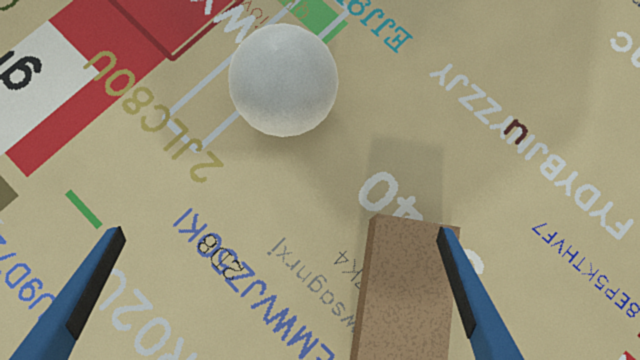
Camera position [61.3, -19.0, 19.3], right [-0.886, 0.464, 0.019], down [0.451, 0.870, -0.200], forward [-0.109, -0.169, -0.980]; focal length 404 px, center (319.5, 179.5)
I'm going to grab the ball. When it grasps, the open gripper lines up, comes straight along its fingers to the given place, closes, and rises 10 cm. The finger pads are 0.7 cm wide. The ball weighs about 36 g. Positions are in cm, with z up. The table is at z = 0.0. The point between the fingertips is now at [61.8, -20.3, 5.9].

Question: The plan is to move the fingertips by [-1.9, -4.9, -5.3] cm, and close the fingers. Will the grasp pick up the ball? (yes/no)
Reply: no

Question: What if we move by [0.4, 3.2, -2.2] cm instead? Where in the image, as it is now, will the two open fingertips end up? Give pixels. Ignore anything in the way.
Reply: [174, 321] and [455, 320]
